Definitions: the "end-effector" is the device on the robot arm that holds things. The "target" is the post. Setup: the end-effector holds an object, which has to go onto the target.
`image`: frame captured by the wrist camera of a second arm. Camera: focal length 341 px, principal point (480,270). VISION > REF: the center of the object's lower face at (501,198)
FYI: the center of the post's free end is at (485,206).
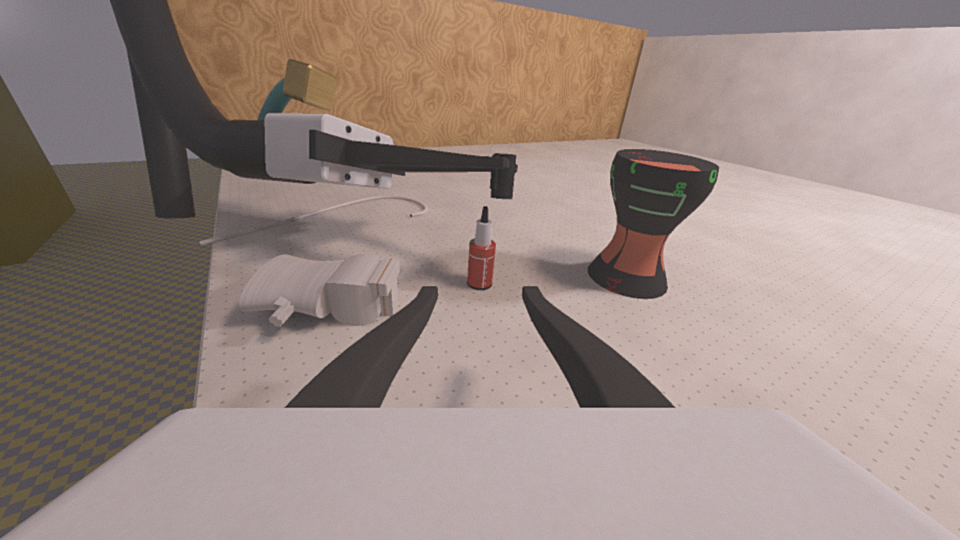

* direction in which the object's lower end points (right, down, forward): [-0.07, 0.96, 0.26]

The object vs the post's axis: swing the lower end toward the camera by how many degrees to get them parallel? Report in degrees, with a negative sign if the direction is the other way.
-15
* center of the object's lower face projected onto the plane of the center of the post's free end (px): (500,206)
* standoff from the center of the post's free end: 5.4 mm

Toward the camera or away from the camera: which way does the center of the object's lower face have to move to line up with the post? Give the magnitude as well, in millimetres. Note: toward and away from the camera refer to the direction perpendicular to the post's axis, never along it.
4.1 mm toward

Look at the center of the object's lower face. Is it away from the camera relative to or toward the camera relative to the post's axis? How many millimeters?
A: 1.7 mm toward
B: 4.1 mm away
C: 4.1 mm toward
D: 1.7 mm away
B

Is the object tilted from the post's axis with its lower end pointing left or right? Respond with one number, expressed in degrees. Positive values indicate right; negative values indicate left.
1
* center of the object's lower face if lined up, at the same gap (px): (486,199)
